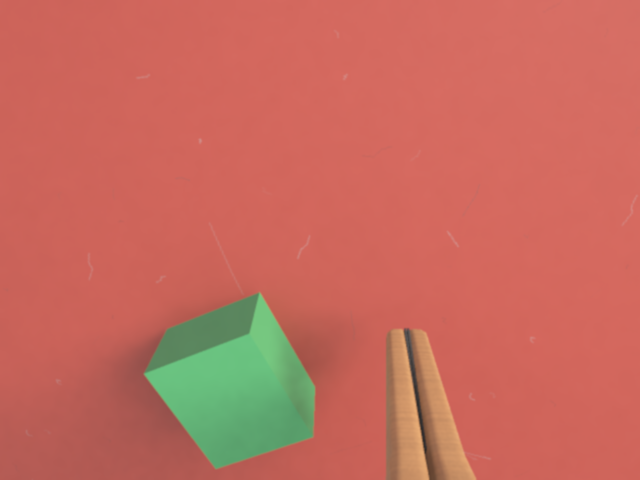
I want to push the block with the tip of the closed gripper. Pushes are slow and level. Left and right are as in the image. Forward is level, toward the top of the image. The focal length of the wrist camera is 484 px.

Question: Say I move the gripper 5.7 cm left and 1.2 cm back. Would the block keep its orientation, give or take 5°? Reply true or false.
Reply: false

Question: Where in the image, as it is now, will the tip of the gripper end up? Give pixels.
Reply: (205, 366)

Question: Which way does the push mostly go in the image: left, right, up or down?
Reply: left

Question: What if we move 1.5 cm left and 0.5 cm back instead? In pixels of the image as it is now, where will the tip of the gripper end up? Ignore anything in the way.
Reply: (352, 346)

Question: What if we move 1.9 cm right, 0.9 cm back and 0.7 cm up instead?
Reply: (476, 377)
